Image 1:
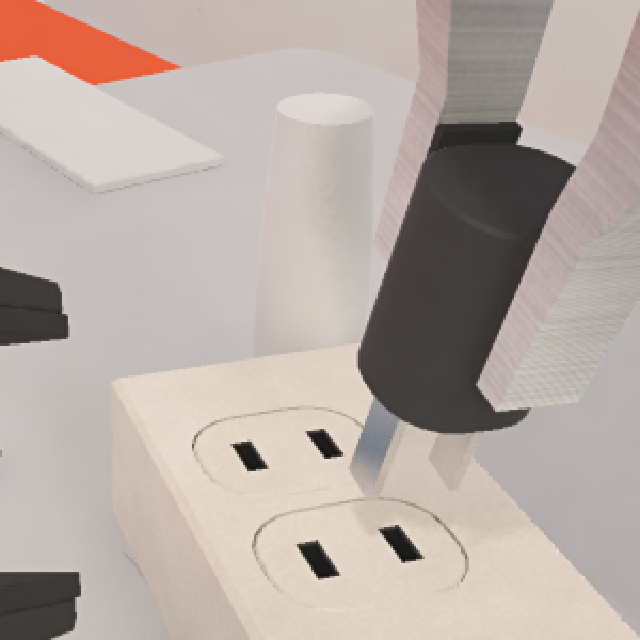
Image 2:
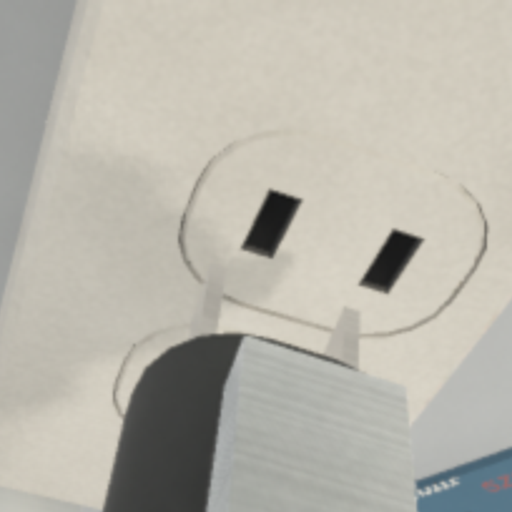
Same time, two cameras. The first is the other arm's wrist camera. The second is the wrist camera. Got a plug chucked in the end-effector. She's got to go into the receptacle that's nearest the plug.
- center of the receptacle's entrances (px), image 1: (359, 551)
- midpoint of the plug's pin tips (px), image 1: (402, 481)
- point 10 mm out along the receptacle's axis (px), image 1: (365, 492)
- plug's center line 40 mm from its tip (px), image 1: (497, 244)
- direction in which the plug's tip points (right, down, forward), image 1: [-0.17, 0.77, 0.62]
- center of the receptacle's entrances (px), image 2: (331, 244)
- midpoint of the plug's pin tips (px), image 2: (275, 312)
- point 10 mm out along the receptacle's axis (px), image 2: (329, 321)
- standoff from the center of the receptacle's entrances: 11.0 mm
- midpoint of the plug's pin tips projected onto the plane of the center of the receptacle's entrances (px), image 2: (280, 226)
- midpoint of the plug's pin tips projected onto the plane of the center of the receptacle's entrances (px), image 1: (395, 545)
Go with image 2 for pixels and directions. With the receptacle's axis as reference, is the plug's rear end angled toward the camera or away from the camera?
toward
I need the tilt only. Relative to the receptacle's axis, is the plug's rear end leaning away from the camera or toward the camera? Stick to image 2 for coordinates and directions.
toward
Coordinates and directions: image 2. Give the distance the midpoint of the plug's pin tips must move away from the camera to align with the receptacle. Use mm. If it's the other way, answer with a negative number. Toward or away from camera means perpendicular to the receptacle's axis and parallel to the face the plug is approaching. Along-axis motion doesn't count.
+2.0
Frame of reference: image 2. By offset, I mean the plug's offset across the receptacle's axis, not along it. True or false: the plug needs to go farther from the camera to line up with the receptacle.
True
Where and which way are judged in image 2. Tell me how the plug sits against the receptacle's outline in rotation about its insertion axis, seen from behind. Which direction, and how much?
Counterclockwise, 3 degrees
